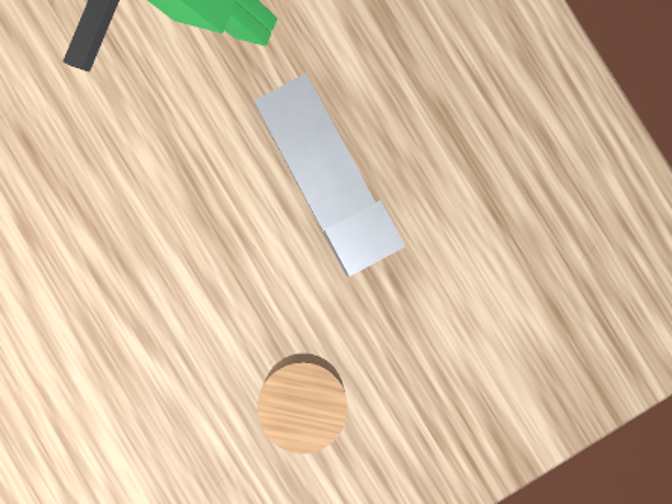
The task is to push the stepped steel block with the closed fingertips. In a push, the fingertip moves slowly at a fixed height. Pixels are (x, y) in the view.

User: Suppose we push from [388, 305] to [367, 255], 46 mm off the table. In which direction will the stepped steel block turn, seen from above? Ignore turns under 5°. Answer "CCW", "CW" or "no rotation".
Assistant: no rotation
